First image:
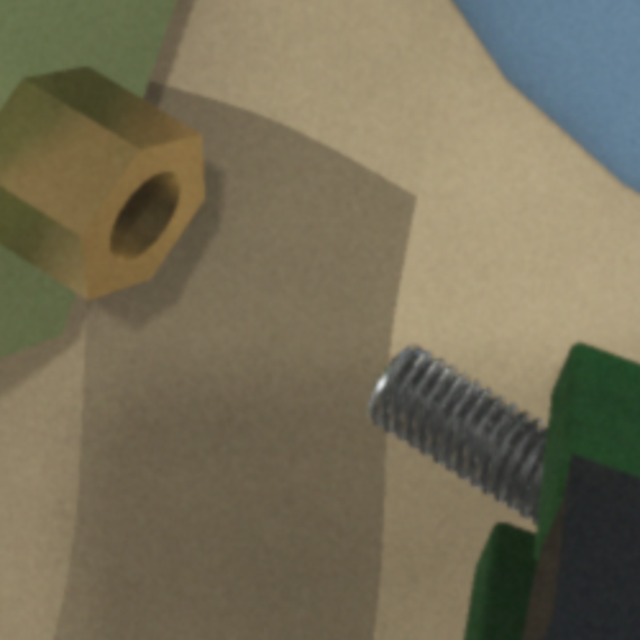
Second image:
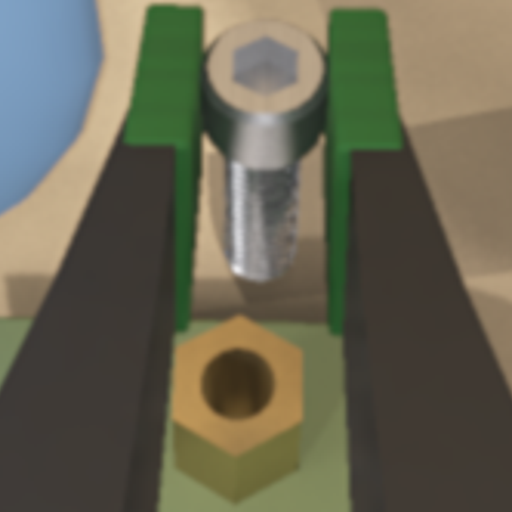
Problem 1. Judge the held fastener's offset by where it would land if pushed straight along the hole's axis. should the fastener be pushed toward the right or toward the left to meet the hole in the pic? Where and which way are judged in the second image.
toward the left
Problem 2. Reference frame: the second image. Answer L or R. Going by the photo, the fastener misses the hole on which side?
R
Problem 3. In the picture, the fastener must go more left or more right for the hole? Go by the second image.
More left
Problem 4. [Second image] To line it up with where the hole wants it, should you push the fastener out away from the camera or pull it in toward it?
Pull in
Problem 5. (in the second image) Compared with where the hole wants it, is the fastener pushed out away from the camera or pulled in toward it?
Pushed out
